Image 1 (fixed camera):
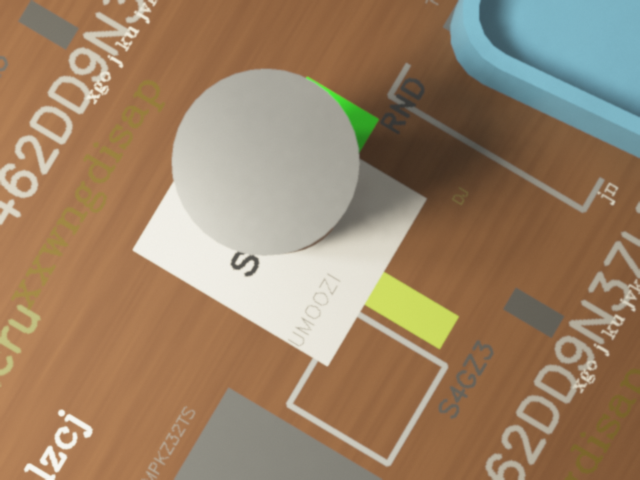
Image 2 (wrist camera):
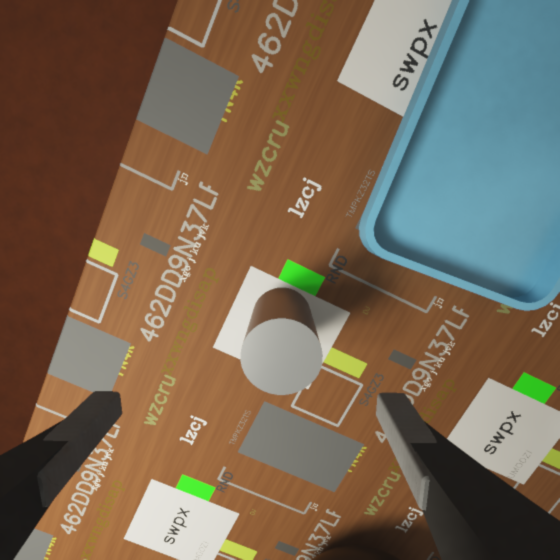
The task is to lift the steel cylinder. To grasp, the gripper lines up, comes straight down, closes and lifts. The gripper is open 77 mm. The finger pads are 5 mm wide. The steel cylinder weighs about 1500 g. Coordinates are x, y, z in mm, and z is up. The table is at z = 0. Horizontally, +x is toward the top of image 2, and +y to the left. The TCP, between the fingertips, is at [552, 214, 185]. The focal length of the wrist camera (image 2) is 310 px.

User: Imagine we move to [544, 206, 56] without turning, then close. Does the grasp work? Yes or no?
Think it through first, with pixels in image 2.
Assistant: Open fingertips: [226, 305] and [334, 306]
Their height above the table: 56 mm
Way in: clear.
The fingers overlap it by 29 mm from their tips.
They meet a corner or a slope.
That's too steep for friction to hold.
Answer: No

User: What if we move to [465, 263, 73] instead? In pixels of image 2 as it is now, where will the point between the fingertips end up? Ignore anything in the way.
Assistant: [200, 418]

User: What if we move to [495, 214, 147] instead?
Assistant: [260, 465]

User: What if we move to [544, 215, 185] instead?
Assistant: [246, 429]
